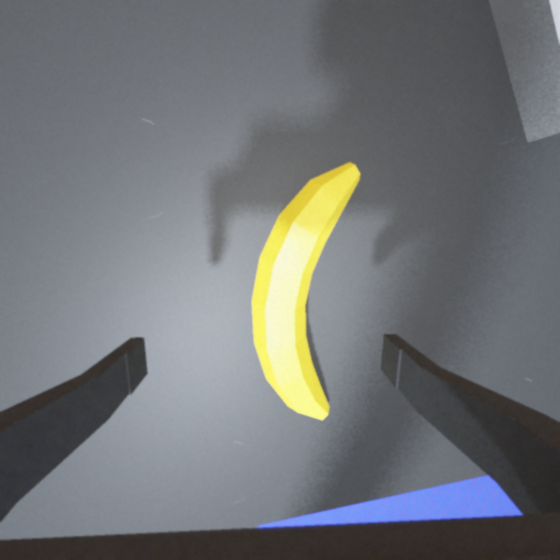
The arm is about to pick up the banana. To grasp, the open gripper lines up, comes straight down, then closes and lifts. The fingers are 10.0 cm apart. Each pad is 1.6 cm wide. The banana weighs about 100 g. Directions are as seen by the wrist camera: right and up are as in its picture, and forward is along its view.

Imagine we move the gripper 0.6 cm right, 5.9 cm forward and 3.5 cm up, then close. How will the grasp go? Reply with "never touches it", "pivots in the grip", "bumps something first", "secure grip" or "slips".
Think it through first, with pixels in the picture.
Open fingertips: (201, 274) and (357, 274)
Their height above the table: 1.2 cm
Way in: clear.
The fingers overlap it by 1.8 cm from their tips.
Width at the pads: 3.7 cm
Once gripped, the pads press on it head-on.
Weight: about 100 g
Center of mass: (293, 302), 2.1 cm horizontally from the middle of where it's gripped
The pads can hold that.
Answer: secure grip

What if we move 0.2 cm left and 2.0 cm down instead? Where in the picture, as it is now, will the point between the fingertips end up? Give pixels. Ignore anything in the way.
(261, 399)

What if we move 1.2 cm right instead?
(293, 353)

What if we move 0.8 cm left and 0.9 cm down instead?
(247, 374)
